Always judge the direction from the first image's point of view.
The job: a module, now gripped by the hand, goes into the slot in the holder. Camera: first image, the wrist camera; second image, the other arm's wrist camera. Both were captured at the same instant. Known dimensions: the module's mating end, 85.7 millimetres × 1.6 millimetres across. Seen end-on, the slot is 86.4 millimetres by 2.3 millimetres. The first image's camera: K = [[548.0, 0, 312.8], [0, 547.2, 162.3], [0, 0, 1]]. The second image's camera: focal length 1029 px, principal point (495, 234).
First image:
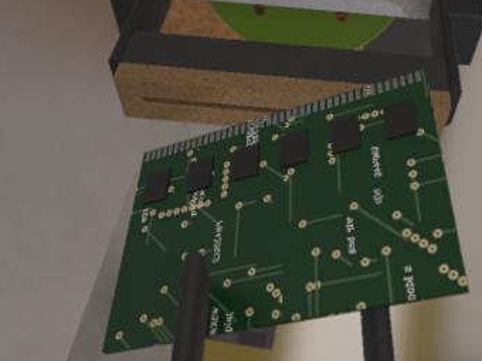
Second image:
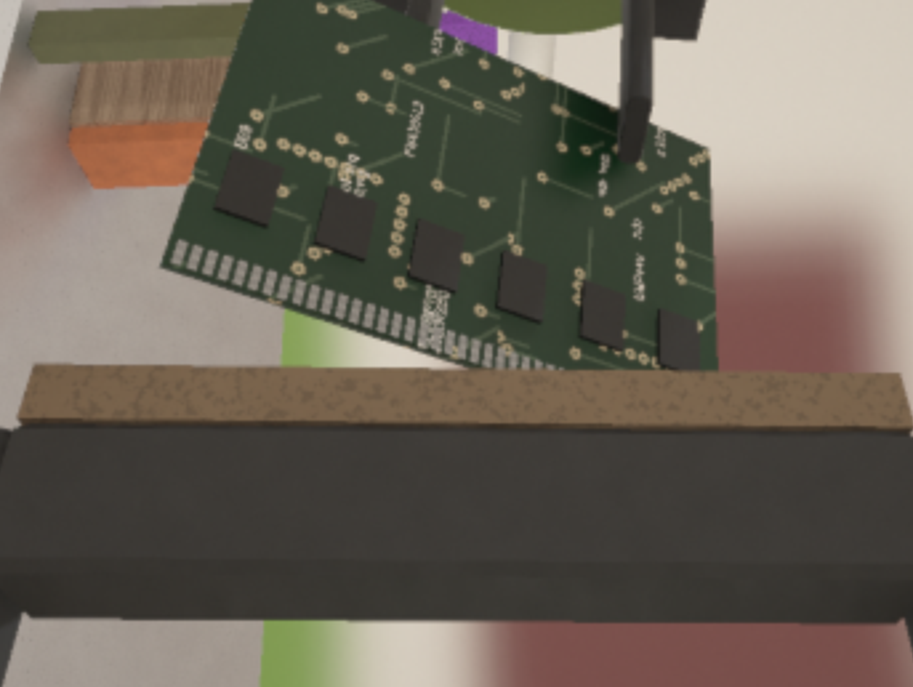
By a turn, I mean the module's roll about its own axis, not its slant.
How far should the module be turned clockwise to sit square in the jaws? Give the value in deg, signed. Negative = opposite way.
26
